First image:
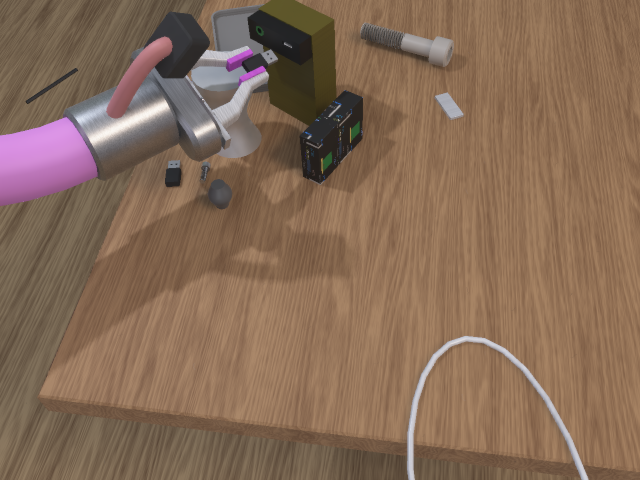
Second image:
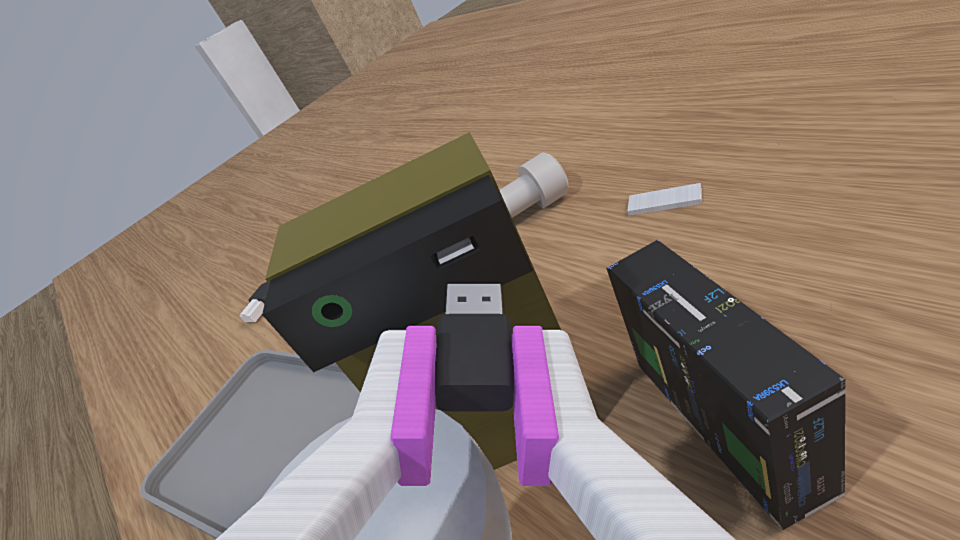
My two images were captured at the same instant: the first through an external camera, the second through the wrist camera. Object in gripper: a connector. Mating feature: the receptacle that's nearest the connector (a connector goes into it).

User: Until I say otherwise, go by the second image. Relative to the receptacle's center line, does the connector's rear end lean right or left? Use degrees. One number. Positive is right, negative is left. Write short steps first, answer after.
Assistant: Leading end at [474, 291]
30 mm back along its center line: [474, 392]
If it were straight, that would be at [504, 384]
The difference has a component of 30.8 px left
At about 5.49 px/mm, that's 30.8 / 5.49 = 5.6 mm
Its rear end leans asin(5.6 / 30) = 11° that way, so its leading end points right
Answer: -11
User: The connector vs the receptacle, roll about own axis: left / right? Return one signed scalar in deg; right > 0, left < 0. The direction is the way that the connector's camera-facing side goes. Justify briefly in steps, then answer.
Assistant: Across its leading end, its midline runs from [447, 291] to [500, 291]
Matched to the receptacle, that would run from [450, 299] to [498, 282]
So it's rolled about 23° right
Answer: 23
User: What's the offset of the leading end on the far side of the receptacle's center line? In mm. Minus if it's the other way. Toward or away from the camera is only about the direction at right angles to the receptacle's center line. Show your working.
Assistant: The second image: leading end at [474, 291], receptacle at [455, 253]
The first image: leading end at [274, 55], receptacle at [286, 45]
Let g be the gap along the axis, d the offset away from the second image's camera, and s the offset to the right in the second image
s ≈ 1.6 mm
In the second image it looks 9.5 mm out along the axis: 0.53 g + 0.85 d - 0.01 s = 9.5
In the first image it looks 14.9 mm out along the axis: 0.83 g + 0.45 d - 0.32 s = 14.9
Solving: g = 18.9 mm, d = -0.6 mm
Answer: -0.6
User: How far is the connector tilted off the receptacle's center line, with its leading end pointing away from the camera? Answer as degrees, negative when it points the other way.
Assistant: -1
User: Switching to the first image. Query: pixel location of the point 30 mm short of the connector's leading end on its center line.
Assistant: [247, 68]
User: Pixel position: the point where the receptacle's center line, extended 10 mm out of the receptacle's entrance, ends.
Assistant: [279, 50]
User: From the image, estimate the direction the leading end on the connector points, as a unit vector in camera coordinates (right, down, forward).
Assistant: [0.79, -0.49, 0.37]
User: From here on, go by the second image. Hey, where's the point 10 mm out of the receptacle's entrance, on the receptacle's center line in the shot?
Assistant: [461, 273]
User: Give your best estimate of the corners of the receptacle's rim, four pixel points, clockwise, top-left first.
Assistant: [429, 256], [473, 235], [480, 250], [437, 270]
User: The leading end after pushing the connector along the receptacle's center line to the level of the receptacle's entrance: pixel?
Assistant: [460, 249]
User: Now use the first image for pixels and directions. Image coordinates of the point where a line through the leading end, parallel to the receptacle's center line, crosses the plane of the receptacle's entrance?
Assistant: [288, 45]
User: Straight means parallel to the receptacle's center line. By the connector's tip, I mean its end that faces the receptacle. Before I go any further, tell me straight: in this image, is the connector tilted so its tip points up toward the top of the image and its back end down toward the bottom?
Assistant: No
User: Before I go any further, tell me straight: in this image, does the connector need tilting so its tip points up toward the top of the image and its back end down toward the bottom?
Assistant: Yes
